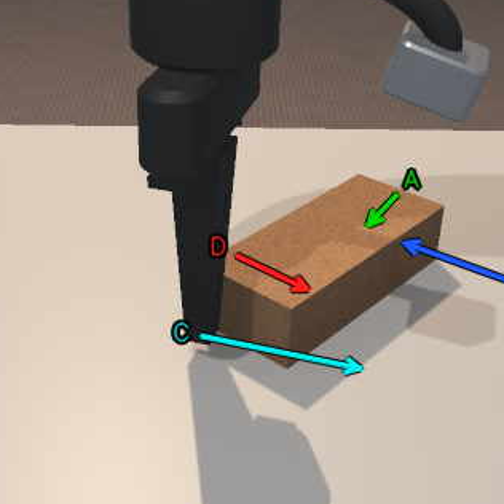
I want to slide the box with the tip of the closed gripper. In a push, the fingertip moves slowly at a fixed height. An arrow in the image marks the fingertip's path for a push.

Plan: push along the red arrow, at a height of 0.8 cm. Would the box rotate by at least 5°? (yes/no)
yes
